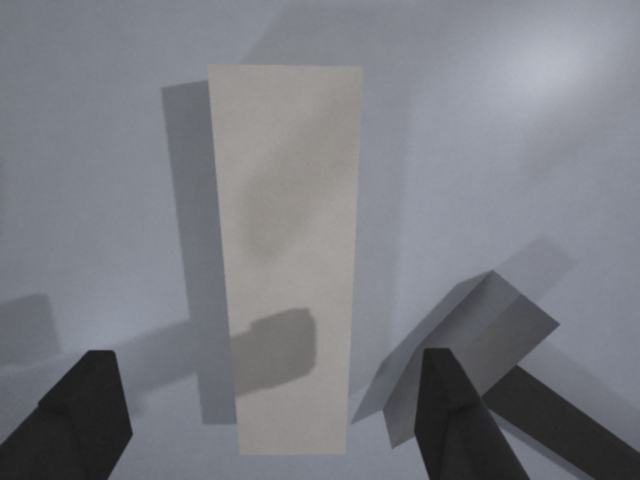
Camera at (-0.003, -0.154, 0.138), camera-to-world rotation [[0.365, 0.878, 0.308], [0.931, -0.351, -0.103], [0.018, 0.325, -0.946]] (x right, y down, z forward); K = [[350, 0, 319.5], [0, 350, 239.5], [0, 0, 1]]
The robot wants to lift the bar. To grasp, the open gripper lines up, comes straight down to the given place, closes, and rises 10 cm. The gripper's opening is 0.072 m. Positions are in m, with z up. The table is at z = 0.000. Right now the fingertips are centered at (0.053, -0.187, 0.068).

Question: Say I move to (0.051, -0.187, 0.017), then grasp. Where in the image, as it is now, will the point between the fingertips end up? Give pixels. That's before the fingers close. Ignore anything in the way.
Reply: (285, 290)

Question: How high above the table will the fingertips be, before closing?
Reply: 0.017 m

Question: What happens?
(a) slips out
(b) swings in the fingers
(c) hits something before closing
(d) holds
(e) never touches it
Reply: d

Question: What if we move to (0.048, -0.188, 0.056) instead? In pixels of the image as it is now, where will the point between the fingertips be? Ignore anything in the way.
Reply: (268, 348)

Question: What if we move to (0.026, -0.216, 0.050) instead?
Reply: (147, 306)

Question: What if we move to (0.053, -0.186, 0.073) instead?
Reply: (274, 407)

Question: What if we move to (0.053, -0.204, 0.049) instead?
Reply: (228, 363)

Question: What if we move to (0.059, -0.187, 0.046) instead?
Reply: (288, 355)
